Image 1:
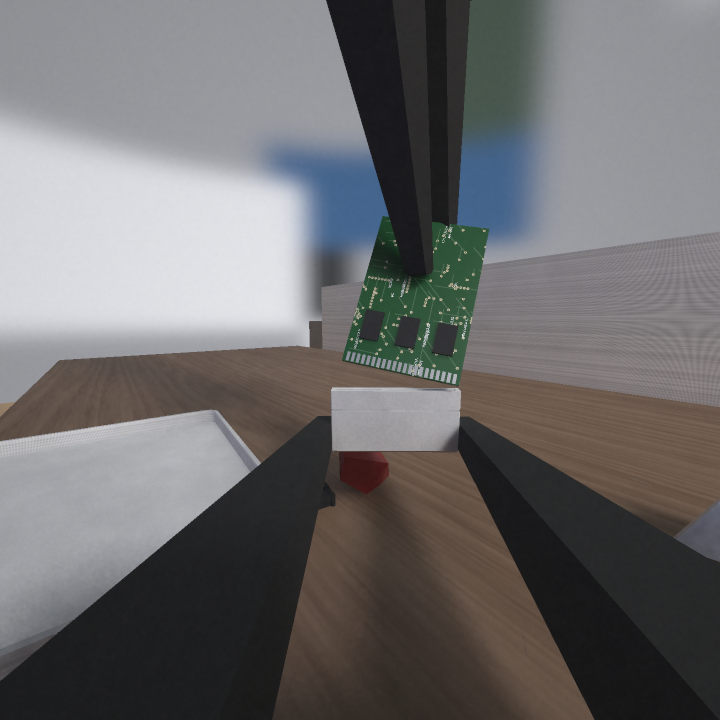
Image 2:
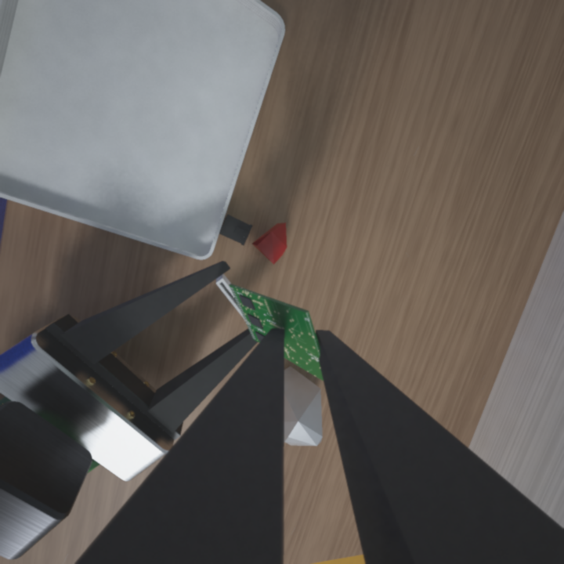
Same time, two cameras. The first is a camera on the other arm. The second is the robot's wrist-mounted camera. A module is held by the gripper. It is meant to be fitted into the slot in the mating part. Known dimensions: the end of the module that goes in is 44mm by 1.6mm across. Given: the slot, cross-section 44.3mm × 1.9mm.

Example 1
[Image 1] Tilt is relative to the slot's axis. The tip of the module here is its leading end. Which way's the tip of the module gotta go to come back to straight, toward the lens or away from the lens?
Away
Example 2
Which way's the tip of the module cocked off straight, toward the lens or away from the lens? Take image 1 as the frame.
Toward
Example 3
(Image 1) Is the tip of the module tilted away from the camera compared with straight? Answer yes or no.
no
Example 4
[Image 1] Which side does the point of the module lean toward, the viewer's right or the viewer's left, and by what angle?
The viewer's left, 12°
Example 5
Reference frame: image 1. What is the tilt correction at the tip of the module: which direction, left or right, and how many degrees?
Right, 12°
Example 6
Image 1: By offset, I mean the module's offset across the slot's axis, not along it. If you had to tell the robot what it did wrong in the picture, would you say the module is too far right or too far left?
I'd say it's too far right.
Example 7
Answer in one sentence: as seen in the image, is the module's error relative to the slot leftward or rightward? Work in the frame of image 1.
Its error is rightward.
